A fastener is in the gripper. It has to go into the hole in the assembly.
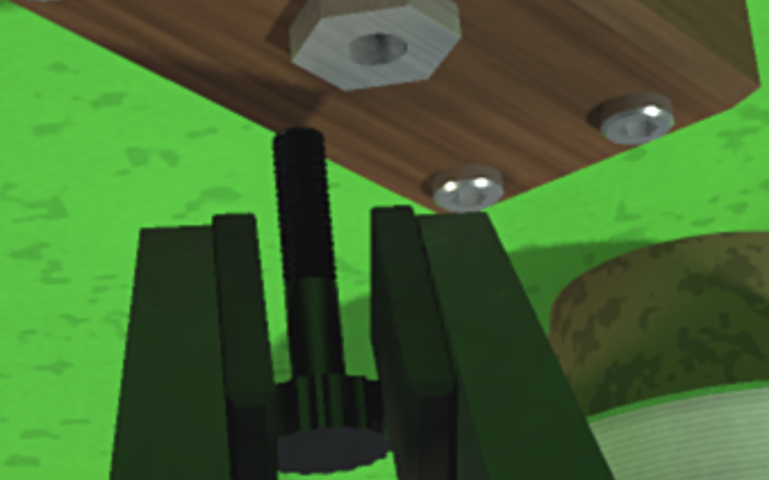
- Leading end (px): (297, 138)
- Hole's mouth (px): (376, 49)
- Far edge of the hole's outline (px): (376, 65)
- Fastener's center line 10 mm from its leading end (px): (312, 305)
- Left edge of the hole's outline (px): (344, 52)
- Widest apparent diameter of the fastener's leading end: 55 px
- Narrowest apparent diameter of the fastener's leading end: 26 px
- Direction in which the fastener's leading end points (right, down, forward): [-0.09, -0.91, 0.41]
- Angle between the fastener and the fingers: 37°
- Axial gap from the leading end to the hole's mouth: 0.001 m
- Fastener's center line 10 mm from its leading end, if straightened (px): (310, 305)
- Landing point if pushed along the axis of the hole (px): (296, 118)

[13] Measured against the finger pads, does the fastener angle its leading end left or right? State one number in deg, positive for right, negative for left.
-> -1

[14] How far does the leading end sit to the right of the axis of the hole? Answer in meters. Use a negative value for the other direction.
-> -0.005

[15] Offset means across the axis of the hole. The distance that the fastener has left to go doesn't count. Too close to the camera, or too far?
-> Too far.

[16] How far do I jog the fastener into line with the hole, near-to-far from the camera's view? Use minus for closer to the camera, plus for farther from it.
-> -7 mm
